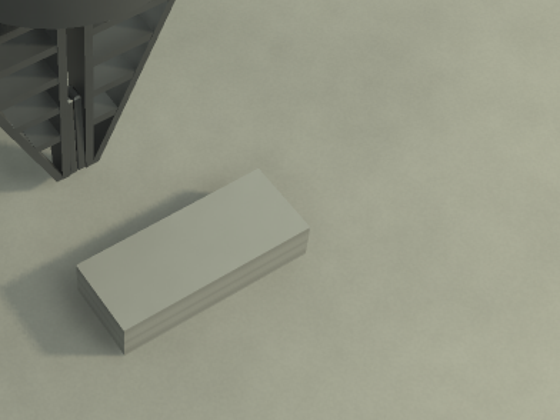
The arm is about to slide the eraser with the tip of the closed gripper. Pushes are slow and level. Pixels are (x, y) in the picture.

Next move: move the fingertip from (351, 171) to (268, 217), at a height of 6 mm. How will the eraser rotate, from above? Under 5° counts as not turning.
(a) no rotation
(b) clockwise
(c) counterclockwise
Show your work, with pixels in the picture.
In the picture, it goes mostly left.
The center of mass is at (193, 259).
The push's line passes through the center of mass.
Pushing left, through the center of mass, slides it with almost no turn.
Answer: a
